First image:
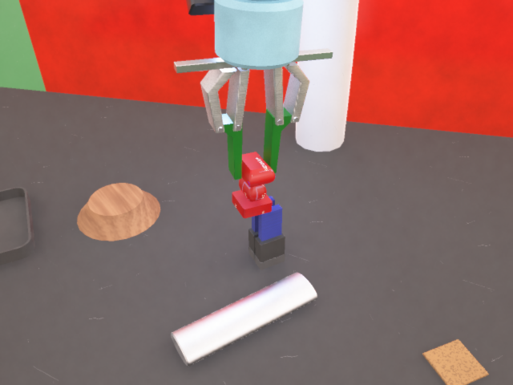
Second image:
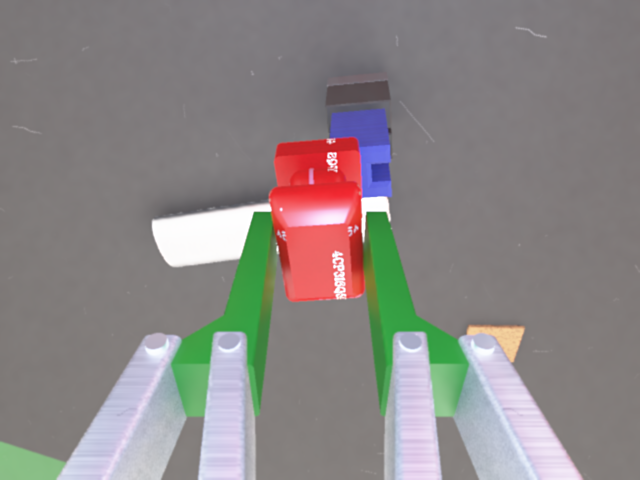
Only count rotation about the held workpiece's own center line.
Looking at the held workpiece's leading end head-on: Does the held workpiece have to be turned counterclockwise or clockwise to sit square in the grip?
counterclockwise
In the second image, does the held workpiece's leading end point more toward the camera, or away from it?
away
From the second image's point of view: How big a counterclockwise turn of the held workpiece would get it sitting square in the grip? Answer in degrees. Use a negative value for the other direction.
-5
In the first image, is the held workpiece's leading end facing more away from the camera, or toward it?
away
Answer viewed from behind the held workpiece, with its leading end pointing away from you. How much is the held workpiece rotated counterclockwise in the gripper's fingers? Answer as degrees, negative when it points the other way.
+5
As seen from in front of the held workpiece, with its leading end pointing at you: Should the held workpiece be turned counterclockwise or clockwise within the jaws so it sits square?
counterclockwise
